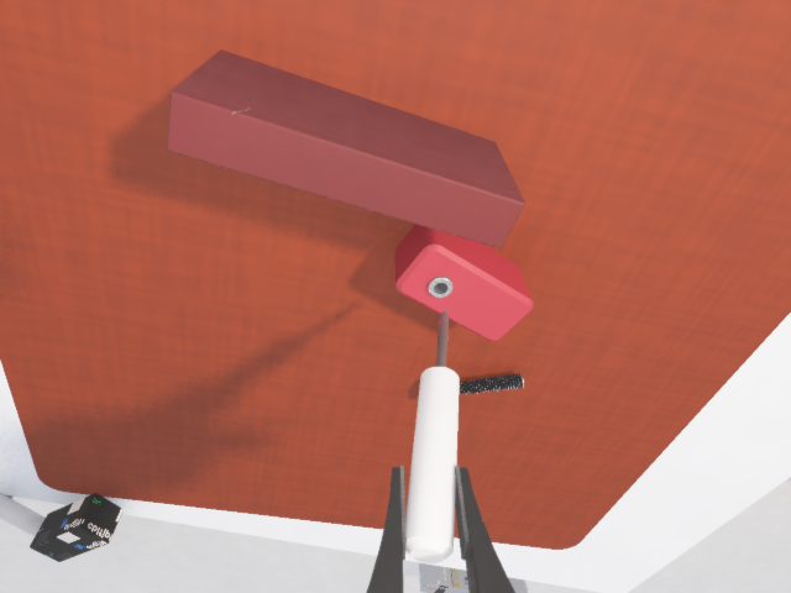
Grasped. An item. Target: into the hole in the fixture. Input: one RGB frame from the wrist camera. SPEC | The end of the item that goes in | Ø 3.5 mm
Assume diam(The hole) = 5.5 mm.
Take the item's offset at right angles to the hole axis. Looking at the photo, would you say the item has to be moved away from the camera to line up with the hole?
No

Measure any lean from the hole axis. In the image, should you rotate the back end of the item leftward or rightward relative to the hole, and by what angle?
Rightward, 8.6°

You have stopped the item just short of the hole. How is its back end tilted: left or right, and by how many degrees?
Left, 8.6°

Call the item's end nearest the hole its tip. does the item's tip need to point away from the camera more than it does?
yes

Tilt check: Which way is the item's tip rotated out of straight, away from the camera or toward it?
The tip is rotated 3.0° toward the camera.

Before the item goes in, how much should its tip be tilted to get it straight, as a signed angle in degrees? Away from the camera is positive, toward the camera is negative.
+3.0°
